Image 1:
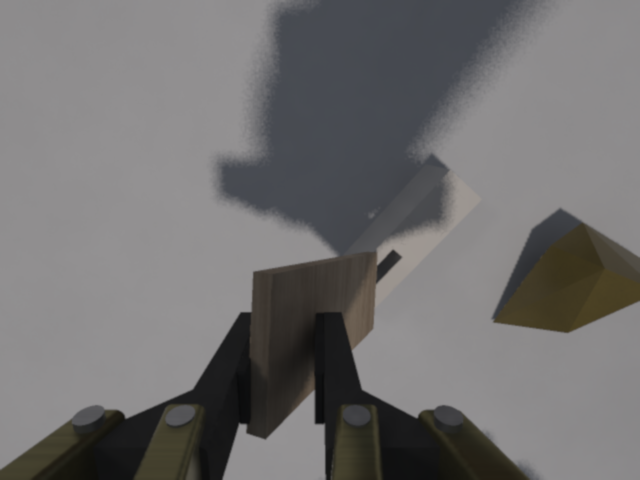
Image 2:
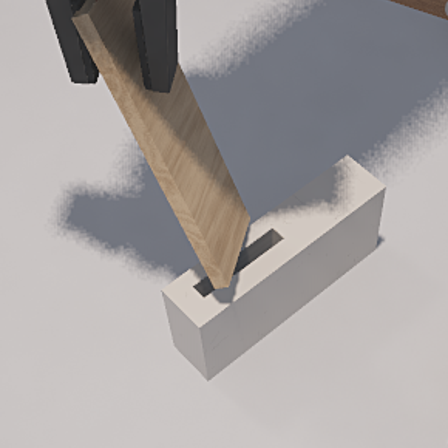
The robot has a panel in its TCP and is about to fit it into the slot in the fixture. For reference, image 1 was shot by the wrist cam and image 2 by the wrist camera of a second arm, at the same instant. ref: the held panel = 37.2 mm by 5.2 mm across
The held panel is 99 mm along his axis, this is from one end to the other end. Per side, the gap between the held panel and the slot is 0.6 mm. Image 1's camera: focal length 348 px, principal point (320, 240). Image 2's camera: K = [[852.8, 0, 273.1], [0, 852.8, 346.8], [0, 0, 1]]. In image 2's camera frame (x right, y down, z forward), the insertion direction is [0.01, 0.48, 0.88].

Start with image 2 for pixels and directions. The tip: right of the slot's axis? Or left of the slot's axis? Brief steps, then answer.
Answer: Tip at (233, 252), slot at (239, 261)
Gap along the axis ≈ 7.7 mm
Pushed straight in, it lands at (234, 265)
Its miss has a component of 4.8 px left
Scale that way ≈ 2.76 px/mm
Offset = 4.8 / 2.76 = 1.7 mm
Answer: left
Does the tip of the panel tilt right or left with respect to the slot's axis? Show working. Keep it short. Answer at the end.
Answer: Tip at (233, 252)
50 mm back along its center line: (174, 133)
If it were straight, that would be at (225, 157)
The difference has a component of 49.8 px left
At about 3.24 px/mm, that's 49.8 / 3.24 = 15.4 mm
Its rear end leans asin(15.4 / 50) = 18° that way, so its tip points right
Answer: right
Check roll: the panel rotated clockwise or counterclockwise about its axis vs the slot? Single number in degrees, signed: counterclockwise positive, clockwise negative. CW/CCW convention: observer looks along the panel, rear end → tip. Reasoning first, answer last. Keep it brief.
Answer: Across its tip, its midline runs from (226, 253) to (240, 251)
Matched to the slot, that would run from (229, 250) to (237, 255)
So it's rolled about 40° counterclockwise
Answer: +40
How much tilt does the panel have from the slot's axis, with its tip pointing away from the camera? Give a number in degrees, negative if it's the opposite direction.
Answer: -19
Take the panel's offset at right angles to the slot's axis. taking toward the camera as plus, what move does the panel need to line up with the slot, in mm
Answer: -1.3 mm
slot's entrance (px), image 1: (371, 280)
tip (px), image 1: (370, 290)
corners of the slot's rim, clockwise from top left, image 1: (393, 249), (402, 257), (351, 310), (341, 303)
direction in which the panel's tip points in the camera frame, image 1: [0.38, -0.01, 0.92]
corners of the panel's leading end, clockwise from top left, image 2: (237, 221), (250, 218), (228, 287), (215, 289)
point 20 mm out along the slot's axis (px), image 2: (236, 228)
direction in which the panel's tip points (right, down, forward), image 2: [0.34, 0.68, 0.65]
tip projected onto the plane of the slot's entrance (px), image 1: (368, 283)
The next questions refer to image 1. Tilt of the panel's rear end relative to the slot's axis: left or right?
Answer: left
